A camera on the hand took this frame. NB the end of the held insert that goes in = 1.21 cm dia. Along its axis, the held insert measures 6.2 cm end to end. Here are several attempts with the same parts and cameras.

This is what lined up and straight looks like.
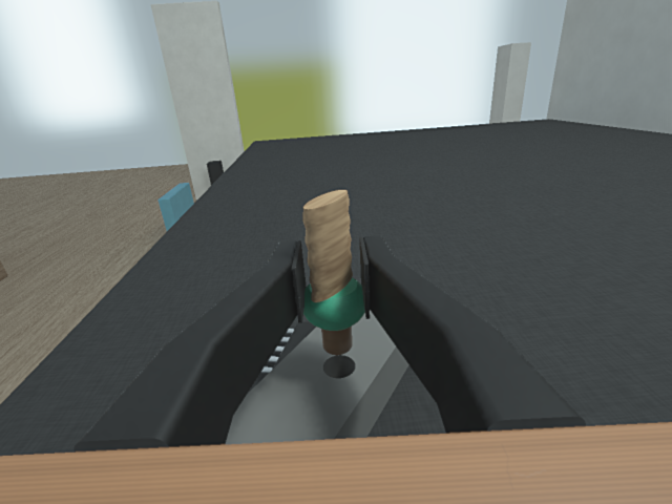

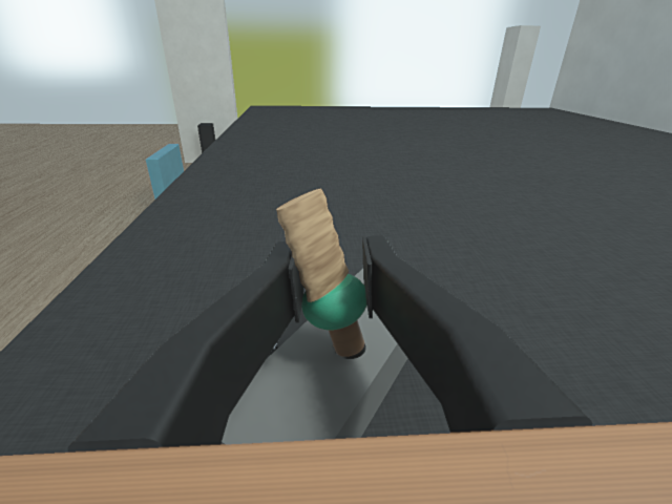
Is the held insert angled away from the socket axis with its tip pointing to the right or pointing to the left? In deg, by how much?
right, 18 degrees

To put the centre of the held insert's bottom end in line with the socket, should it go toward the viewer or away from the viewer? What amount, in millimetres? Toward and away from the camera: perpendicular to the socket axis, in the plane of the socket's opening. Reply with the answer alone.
away, 4 mm

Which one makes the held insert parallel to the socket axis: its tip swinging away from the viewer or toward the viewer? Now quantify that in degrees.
away, 9 degrees
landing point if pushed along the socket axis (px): (350, 354)

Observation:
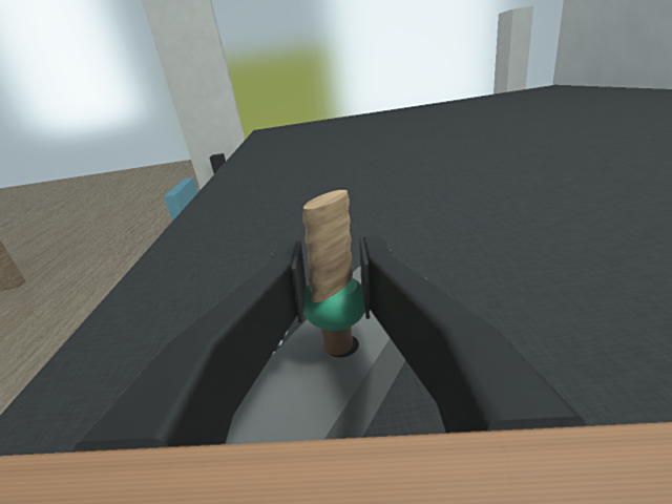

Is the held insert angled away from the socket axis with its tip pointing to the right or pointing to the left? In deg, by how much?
left, 4 degrees

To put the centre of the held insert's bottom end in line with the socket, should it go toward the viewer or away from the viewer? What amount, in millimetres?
0 mm

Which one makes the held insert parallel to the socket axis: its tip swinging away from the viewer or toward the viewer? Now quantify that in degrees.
away, 2 degrees
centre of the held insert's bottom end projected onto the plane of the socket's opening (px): (337, 346)

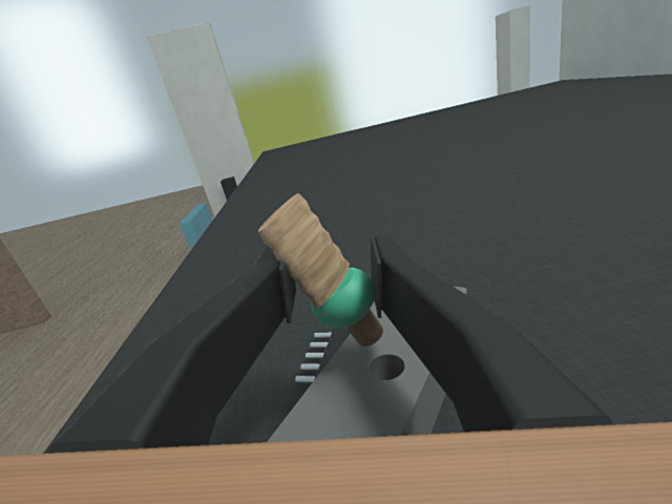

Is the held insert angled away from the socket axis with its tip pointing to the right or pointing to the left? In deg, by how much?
right, 20 degrees

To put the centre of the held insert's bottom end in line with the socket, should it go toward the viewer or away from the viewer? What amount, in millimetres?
toward, 10 mm
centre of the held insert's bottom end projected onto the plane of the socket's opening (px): (374, 351)

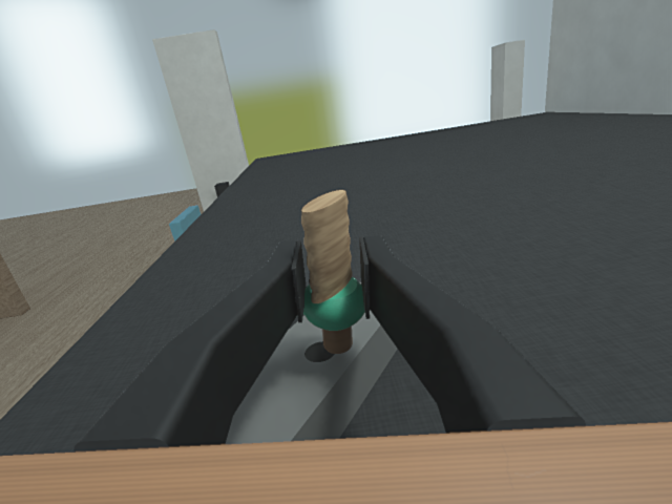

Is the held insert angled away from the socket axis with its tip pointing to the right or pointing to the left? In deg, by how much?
left, 3 degrees

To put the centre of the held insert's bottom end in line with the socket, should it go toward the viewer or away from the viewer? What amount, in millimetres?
away, 6 mm

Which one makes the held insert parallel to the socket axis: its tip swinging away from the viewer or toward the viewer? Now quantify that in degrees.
toward, 5 degrees
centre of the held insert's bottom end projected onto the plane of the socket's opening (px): (340, 355)

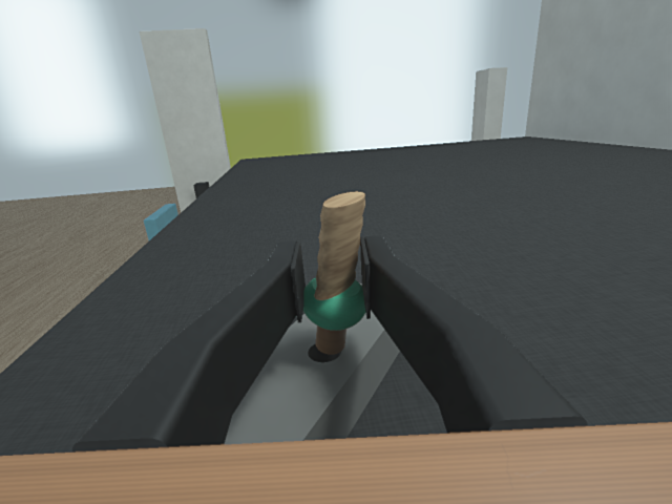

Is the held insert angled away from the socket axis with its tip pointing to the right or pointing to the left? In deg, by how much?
left, 8 degrees

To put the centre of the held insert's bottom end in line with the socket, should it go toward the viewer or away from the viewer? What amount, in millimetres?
toward, 2 mm

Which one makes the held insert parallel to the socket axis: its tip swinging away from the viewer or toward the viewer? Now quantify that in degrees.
toward, 5 degrees
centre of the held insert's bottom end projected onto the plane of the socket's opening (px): (330, 348)

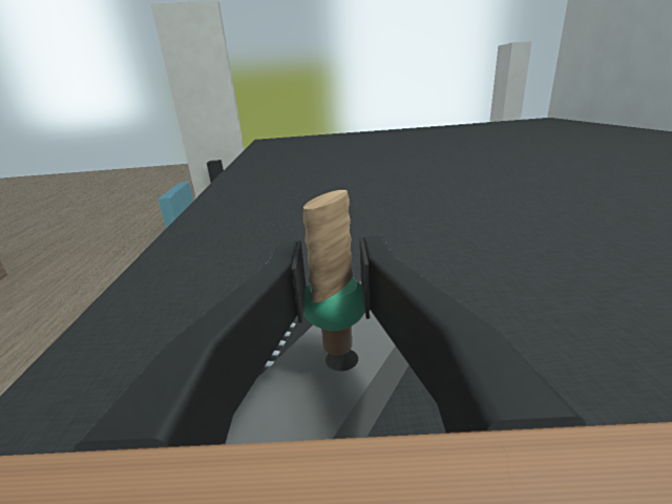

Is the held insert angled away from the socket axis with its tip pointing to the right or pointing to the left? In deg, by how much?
0 degrees

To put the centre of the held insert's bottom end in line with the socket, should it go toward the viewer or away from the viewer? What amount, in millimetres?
toward, 1 mm

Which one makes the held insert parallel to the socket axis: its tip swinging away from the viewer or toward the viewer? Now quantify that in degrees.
0 degrees
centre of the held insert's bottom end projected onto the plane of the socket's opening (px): (338, 357)

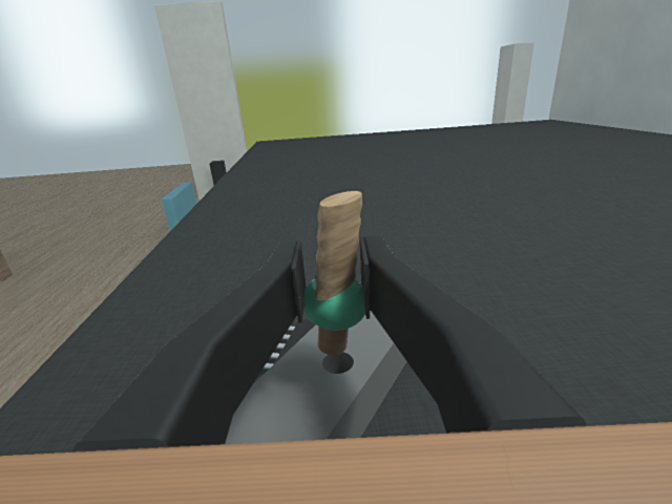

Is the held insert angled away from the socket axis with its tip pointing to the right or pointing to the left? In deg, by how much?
left, 7 degrees

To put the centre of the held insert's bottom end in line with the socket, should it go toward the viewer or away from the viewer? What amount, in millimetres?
away, 4 mm
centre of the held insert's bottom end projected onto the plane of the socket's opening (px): (334, 369)
